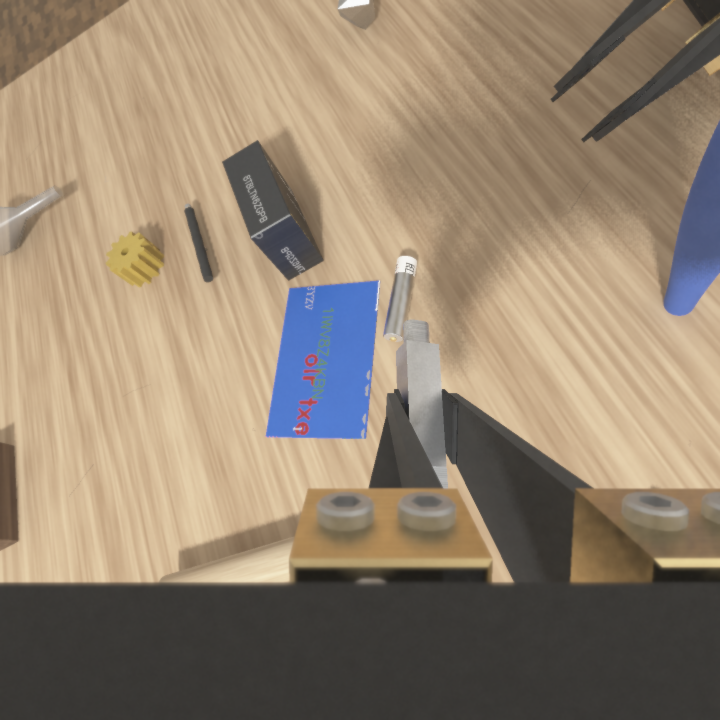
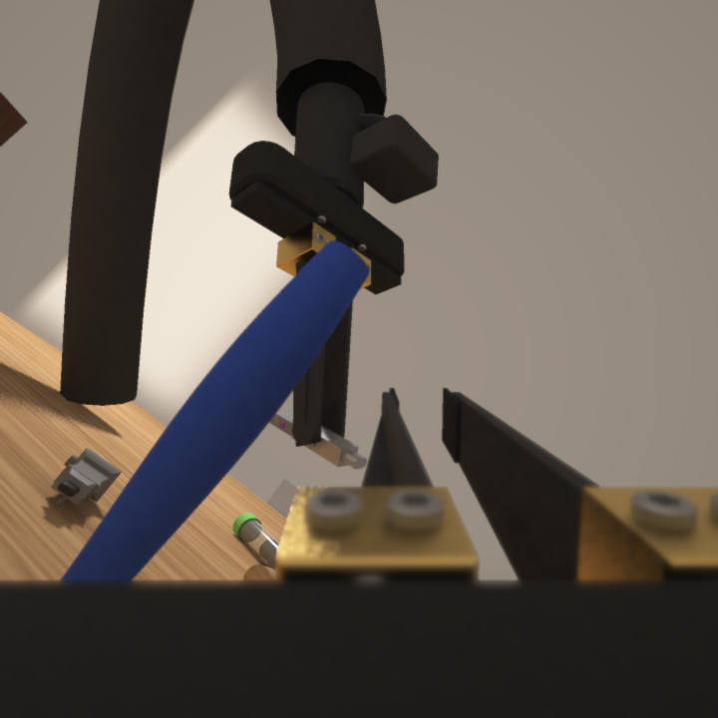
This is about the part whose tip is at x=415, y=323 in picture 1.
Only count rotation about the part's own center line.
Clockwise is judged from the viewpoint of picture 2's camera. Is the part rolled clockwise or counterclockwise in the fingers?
counterclockwise

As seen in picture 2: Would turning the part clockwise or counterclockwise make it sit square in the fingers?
clockwise

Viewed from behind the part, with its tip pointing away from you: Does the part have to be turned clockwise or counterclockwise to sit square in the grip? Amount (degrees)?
17.0° counterclockwise

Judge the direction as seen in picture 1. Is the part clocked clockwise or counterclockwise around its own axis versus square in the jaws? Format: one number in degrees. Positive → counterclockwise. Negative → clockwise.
-17.0

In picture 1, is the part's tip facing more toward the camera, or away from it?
away
